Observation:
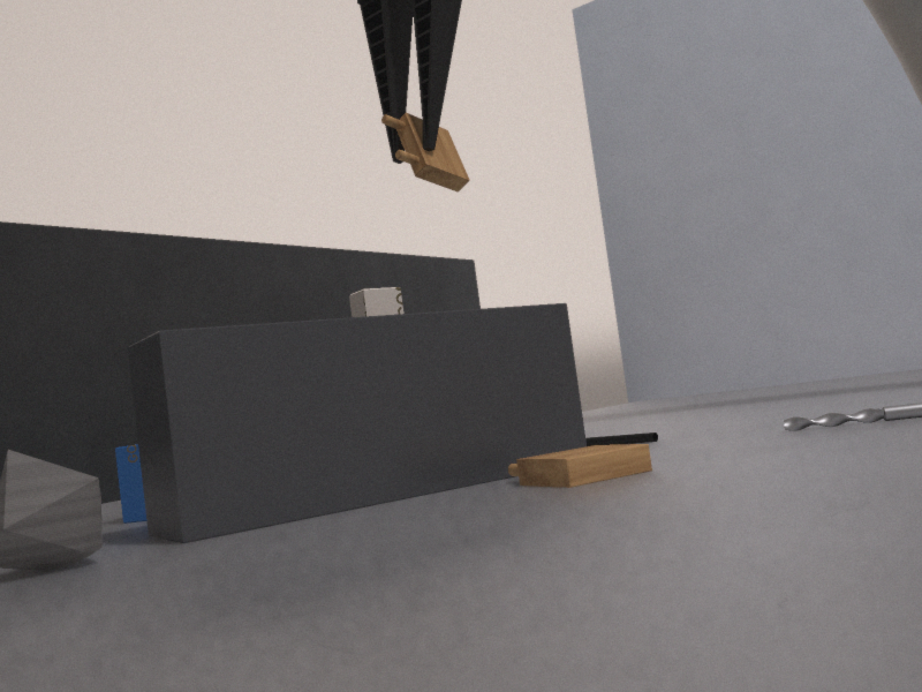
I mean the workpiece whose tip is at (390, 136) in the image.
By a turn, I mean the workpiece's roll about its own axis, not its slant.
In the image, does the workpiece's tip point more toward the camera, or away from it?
toward
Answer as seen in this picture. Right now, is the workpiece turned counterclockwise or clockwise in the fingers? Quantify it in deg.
counterclockwise, 25.3°
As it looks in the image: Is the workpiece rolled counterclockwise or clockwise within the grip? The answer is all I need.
counterclockwise
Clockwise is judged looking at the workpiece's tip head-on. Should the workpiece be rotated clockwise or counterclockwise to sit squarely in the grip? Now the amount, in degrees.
clockwise, 25.3°
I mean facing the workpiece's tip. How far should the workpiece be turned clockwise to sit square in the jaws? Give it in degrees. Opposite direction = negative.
+25.3
